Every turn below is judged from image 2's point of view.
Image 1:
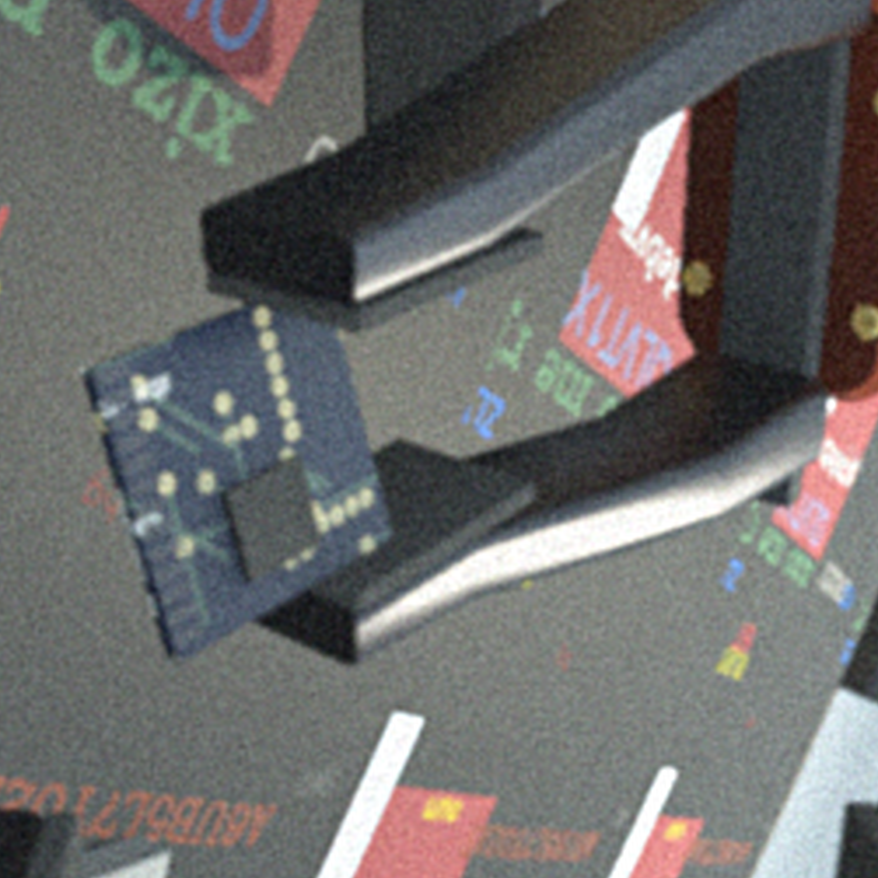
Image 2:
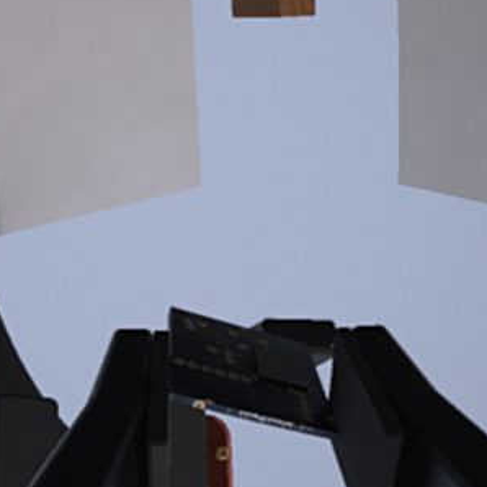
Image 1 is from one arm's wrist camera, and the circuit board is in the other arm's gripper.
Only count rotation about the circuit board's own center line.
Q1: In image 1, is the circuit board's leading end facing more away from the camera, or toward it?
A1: Toward
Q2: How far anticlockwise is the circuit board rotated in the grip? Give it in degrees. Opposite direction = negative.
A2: -18
